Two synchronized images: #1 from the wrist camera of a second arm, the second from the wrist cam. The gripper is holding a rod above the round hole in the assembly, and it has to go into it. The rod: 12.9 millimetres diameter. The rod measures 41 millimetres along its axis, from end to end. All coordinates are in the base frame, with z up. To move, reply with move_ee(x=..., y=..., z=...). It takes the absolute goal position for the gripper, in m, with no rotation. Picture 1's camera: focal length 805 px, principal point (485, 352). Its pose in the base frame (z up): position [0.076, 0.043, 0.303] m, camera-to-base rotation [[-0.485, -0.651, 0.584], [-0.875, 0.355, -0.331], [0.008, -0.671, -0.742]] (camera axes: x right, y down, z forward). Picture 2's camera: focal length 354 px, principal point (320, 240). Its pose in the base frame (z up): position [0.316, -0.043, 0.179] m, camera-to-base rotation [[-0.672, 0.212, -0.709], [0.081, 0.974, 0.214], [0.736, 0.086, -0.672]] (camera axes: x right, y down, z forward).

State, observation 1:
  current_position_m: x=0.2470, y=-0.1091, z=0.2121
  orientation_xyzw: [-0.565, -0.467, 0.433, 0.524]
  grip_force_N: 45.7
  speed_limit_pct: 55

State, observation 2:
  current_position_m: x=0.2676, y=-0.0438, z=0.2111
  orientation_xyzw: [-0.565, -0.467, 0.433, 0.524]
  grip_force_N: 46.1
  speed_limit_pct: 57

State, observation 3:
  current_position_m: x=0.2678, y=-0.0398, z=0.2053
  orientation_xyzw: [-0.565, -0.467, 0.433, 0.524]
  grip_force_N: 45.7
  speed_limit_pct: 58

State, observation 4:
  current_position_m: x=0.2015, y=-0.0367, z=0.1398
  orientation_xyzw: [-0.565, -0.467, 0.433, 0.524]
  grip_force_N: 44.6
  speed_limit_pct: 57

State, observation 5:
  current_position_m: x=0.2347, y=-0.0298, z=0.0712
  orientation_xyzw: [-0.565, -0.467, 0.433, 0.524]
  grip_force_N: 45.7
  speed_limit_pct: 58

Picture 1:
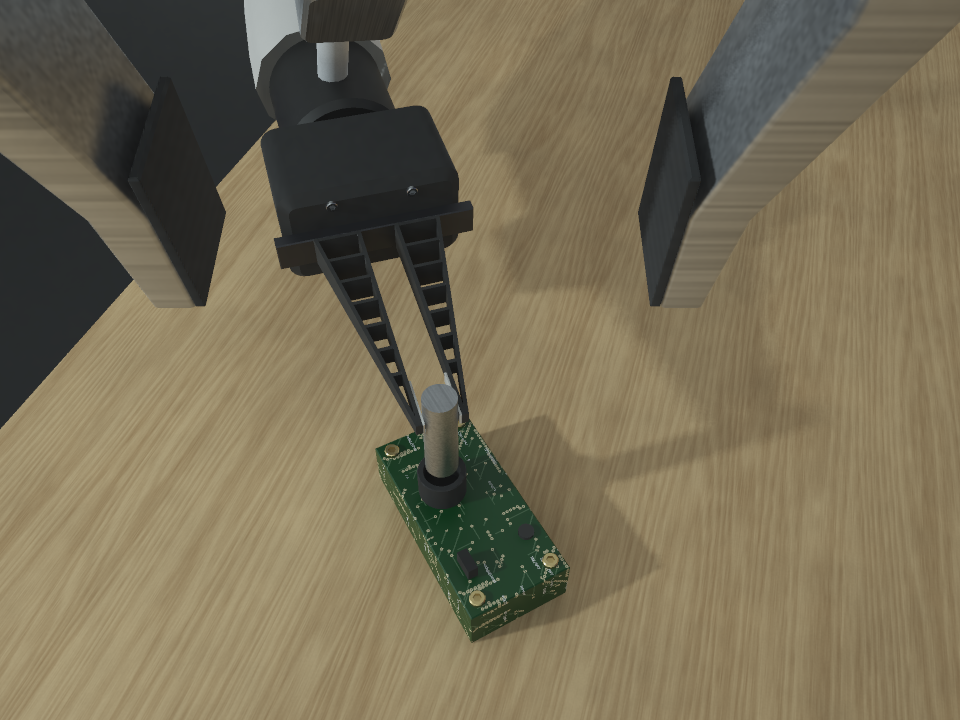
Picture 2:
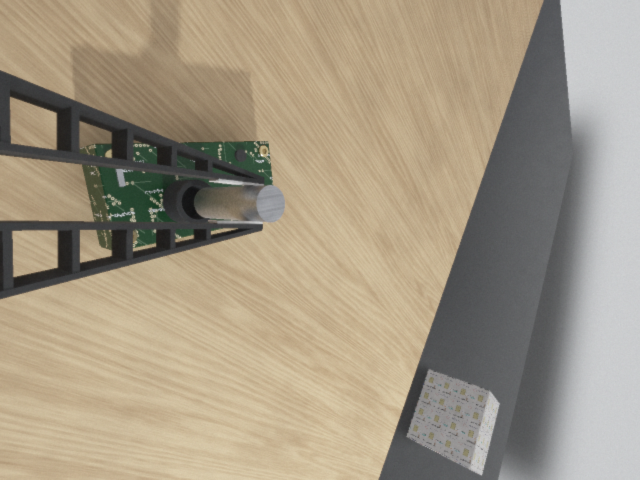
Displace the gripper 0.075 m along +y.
move_ee(x=0.2347, y=0.0452, z=0.0712)
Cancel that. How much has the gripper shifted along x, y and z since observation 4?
x=0.0332, y=0.0069, z=-0.0686
